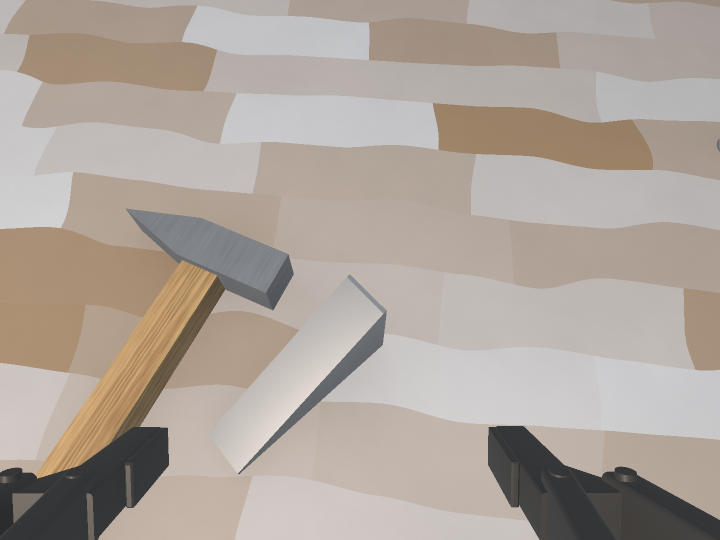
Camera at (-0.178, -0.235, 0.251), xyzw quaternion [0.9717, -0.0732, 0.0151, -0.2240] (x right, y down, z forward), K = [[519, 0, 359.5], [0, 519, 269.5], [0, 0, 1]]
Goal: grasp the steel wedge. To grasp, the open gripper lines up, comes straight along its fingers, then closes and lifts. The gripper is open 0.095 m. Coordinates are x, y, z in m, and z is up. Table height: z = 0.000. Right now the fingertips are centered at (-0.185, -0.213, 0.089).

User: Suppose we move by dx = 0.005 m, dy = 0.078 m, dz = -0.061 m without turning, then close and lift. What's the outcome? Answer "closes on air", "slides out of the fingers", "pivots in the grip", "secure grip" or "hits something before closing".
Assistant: slides out of the fingers

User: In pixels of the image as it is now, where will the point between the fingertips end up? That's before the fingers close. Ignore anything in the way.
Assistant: (325, 290)

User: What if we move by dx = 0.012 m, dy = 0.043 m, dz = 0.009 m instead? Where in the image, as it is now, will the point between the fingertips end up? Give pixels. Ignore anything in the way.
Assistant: (347, 297)

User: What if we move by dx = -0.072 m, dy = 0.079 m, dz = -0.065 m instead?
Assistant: (164, 313)

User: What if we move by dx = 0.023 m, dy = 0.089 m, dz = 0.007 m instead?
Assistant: (359, 179)

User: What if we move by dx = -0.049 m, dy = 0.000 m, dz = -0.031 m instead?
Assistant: (194, 479)

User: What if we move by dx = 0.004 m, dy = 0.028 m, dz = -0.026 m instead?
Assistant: (333, 375)

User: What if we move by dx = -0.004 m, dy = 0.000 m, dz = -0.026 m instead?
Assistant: (322, 457)

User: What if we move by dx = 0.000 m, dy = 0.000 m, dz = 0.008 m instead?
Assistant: (326, 442)
